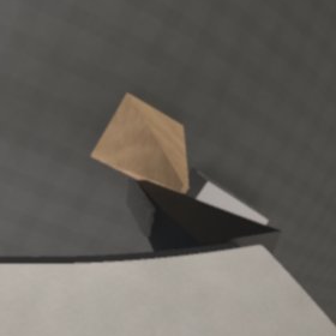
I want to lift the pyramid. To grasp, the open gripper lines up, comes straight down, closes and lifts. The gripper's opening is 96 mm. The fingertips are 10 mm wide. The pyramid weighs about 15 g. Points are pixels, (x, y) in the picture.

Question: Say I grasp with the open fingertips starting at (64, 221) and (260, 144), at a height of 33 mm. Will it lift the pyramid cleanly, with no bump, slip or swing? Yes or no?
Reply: No
